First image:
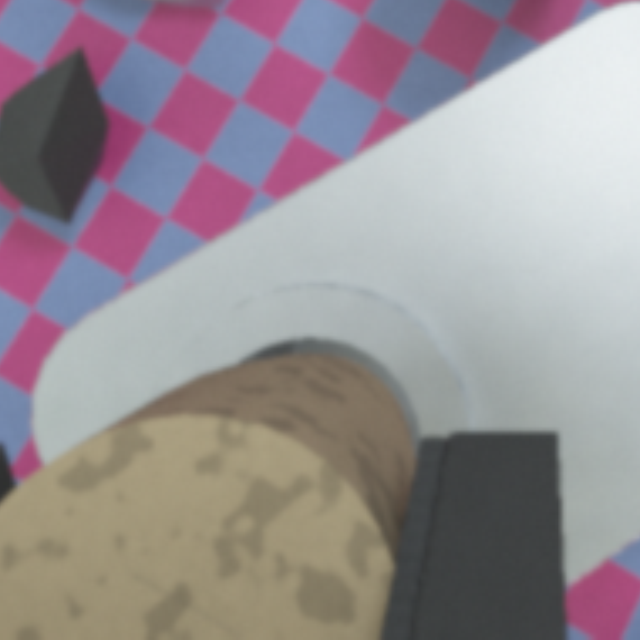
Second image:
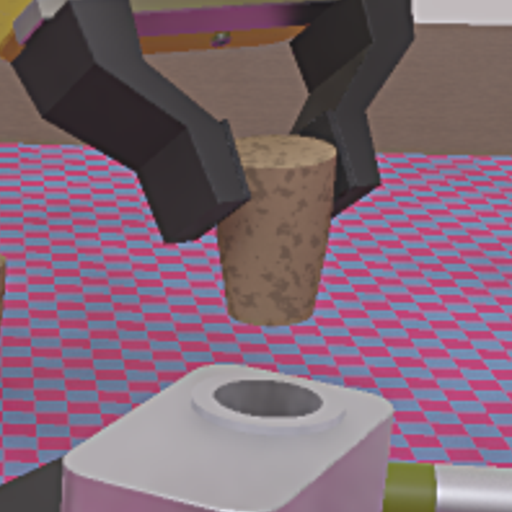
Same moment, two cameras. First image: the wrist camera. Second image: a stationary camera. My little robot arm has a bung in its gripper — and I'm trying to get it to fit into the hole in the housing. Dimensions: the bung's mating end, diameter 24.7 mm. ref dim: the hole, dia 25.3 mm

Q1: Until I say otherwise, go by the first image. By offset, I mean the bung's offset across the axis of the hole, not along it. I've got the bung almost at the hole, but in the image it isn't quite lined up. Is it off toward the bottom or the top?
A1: top

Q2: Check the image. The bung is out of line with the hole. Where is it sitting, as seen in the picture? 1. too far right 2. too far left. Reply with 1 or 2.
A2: 1

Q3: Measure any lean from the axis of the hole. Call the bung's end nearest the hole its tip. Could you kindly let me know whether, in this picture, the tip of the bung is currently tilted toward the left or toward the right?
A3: The tip is tilted toward the left.

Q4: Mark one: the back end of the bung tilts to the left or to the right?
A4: right

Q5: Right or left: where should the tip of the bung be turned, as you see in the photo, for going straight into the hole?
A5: right
